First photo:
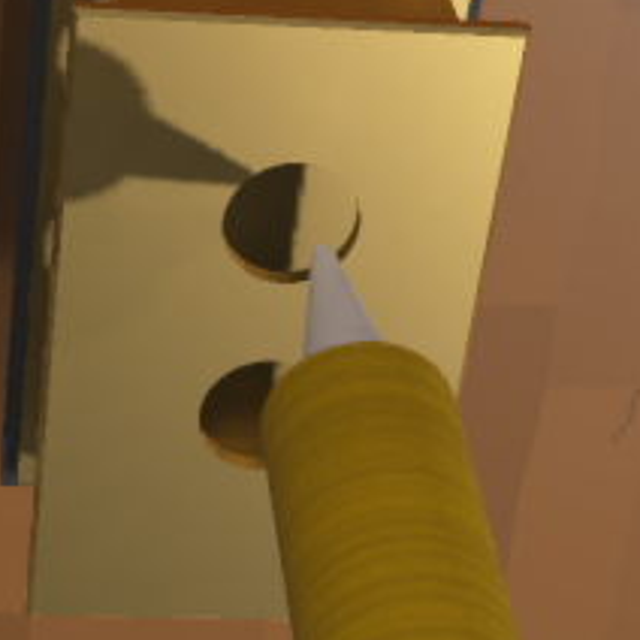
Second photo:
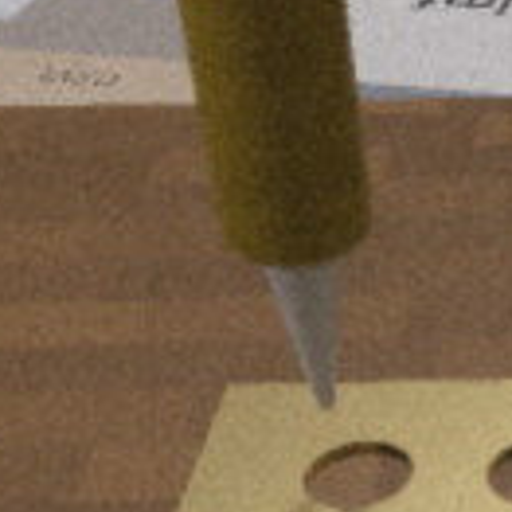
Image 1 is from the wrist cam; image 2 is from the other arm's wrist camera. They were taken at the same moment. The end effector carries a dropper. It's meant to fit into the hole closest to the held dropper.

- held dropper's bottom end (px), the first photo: (322, 253)
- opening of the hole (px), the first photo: (291, 224)
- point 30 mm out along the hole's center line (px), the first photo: (357, 485)
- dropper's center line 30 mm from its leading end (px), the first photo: (385, 550)
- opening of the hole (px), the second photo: (358, 474)
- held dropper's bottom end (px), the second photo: (326, 406)
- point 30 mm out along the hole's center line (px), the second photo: (297, 172)
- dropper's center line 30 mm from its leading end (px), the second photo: (277, 89)
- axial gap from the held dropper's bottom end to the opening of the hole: 6.8 mm
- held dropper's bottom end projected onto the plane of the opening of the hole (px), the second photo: (339, 467)
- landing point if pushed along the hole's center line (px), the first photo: (308, 201)
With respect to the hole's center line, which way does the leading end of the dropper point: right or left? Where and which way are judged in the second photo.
left
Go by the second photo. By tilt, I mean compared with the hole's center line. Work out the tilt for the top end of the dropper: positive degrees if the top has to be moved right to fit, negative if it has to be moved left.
-2°
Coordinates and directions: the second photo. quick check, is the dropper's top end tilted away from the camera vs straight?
no
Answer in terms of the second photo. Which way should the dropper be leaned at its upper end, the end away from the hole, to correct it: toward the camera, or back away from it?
Back away from it
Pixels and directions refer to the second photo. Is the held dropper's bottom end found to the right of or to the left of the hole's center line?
left
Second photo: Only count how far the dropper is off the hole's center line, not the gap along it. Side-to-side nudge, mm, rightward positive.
1.5 mm
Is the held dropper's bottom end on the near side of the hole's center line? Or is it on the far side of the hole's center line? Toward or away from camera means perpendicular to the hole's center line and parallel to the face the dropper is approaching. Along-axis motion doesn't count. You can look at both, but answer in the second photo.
far side
